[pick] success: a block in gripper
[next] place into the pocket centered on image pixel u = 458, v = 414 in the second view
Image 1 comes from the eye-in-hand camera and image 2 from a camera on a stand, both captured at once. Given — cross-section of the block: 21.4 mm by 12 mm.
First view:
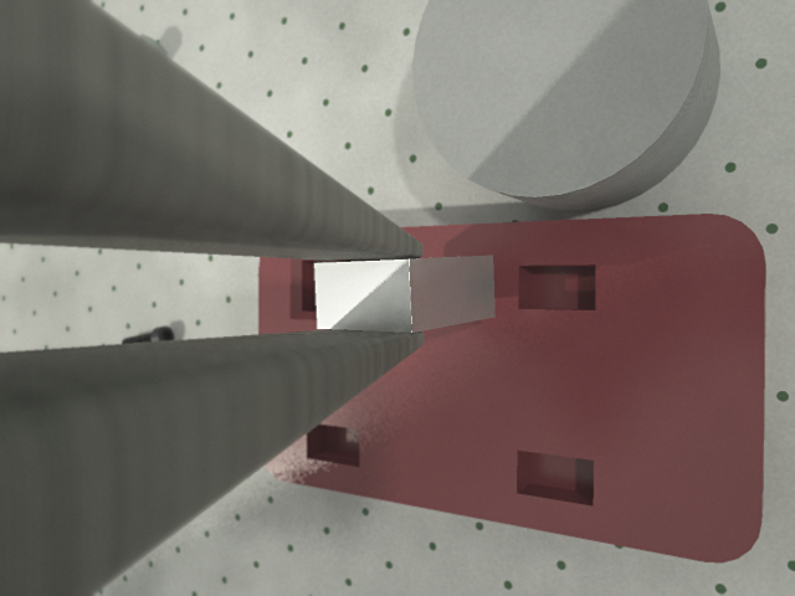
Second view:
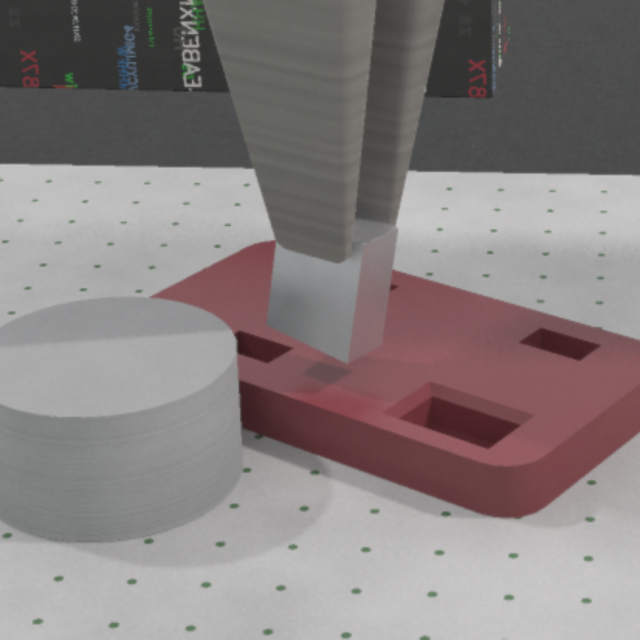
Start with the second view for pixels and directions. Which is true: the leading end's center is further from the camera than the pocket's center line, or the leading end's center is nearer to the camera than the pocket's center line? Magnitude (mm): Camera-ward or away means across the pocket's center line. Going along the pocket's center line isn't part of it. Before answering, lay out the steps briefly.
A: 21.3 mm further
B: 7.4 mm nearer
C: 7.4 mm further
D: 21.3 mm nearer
The second view: leading end at [323, 335], pocket at [458, 414]
The first view: leading end at [448, 286], pocket at [333, 286]
Let g be the gap along the axis, d the offset away from the second view's camera, and s the offset to the right in the second view
s ≈ -27.0 mm
In the second view it looks 16.6 mm out along the axis: 0.88 g + 0.47 d + 0.02 s = 16.6
In the first view it looks -23.2 mm out along the axis: 0.58 g - 0.5 d + 0.64 s = -23.2
Solving: g = 8.1 mm, d = 21.3 mm
Answer: A
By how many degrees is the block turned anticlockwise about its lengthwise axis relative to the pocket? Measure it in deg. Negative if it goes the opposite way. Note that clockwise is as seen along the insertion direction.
1
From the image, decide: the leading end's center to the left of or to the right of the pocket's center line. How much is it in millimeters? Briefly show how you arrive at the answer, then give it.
Leading end at [323, 335], pocket at [458, 414]
Gap along the axis ≈ 8.2 mm
Pushed straight in, it lands at [325, 370]
Its miss has a component of 131.4 px to the left
Scale that way ≈ 4.87 px/mm
Offset = 131.4 / 4.87 = 27.0 mm
Answer: Left, 27.0 mm
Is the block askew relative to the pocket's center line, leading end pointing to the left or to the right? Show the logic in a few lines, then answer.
Leading end at [323, 335]
10 mm back along its center line: [329, 292]
If it were straight, that would be at [322, 291]
The difference has a component of 7.4 px to the right
At about 4.83 px/mm, that's 7.4 / 4.83 = 1.5 mm
Its back end leans asin(1.5 / 10) = 9° that way, so its leading end points to the left
Answer: Left
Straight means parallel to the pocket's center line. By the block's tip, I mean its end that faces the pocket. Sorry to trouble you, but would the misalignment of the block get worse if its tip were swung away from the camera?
Yes
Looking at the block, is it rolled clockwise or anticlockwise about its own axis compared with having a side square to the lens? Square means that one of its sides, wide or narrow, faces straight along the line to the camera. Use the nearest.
Clockwise
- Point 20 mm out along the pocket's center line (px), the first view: [279, 285]
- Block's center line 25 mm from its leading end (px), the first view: [368, 295]
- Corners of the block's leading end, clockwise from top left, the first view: [404, 259], [493, 255], [495, 317], [407, 315]
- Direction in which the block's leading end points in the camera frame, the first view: [0.62, -0.07, 0.79]
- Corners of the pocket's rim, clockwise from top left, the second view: [395, 411], [431, 387], [521, 416], [485, 442]
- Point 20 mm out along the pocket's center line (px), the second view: [456, 323]
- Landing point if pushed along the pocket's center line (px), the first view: [464, 286]
